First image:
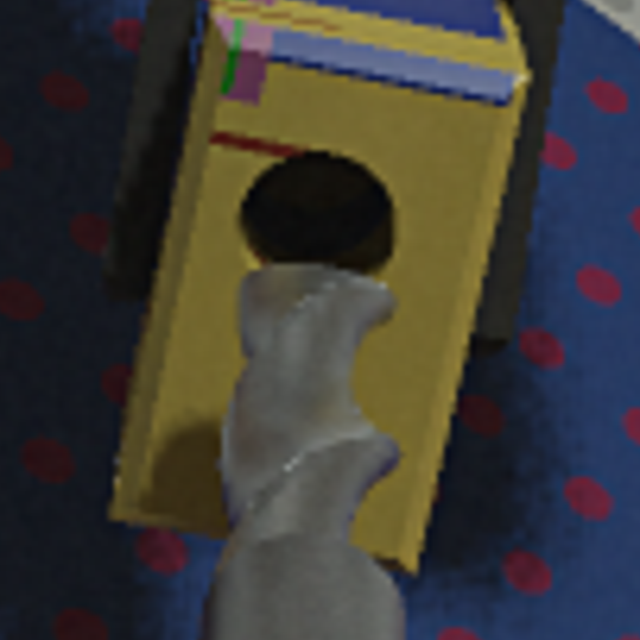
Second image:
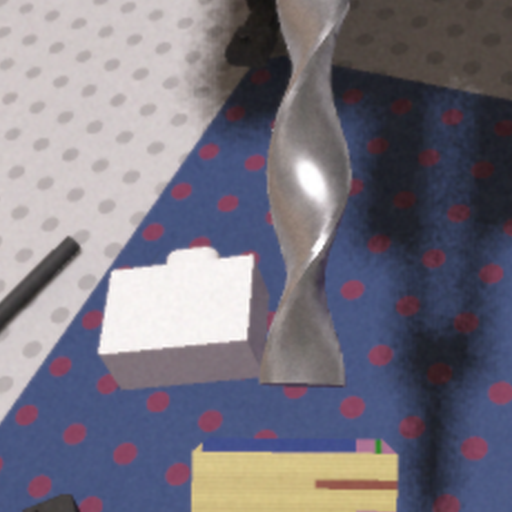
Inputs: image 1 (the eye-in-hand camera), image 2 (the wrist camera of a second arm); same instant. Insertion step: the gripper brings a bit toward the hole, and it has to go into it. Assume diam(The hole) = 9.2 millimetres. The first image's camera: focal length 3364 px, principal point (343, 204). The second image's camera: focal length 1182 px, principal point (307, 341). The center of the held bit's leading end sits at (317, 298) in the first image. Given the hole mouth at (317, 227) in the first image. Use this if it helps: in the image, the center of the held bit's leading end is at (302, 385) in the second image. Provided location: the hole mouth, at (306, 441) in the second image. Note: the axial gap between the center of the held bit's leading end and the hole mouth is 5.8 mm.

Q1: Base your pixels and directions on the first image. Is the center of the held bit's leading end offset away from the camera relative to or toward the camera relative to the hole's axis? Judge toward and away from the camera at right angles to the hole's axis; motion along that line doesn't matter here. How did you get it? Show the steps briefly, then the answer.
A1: The first image: leading end at (317, 298), hole at (317, 227)
The second image: leading end at (302, 385), hole at (306, 441)
Let g be the gap along the axis, d the offset away from the first image's camera, and s the offset to the right in the first image
s ≈ -0.1 mm
In the first image it looks 4.0 mm out along the axis: 0.28 g + 0.96 d = 4.0
In the second image it looks 5.7 mm out along the axis: 1.0 g - 0.03 d + 0.01 s = 5.7
Solving: g = 5.8 mm, d = 2.5 mm
Answer: away
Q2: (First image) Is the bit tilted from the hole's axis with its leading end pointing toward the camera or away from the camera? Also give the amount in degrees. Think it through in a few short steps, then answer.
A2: Leading end at (317, 298)
30 mm back along its center line: (308, 505)
If it were straight, that would be at (323, 489)
The difference has a component of 15.5 px away from the camera
At about 19.58 px/mm, that's 15.5 / 19.58 = 0.8 mm
Its tail end leans asin(0.8 / 30) = 2° that way, so its leading end points toward the camera
Answer: 2° toward
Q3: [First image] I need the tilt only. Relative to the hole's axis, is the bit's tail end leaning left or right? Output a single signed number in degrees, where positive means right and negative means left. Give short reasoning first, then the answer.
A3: Leading end at (317, 298)
30 mm back along its center line: (308, 505)
If it were straight, that would be at (323, 489)
The difference has a component of 14.8 px left
At about 21.12 px/mm, that's 14.8 / 21.12 = 0.7 mm
Its tail end leans asin(0.7 / 30) = 1° that way, so its leading end points right
Answer: -1
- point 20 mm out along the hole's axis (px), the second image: (308, 244)
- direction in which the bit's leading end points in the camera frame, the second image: [-0.03, 0.99, -0.14]
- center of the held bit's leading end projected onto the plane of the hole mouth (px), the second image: (302, 442)
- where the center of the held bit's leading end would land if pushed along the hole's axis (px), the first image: (317, 267)
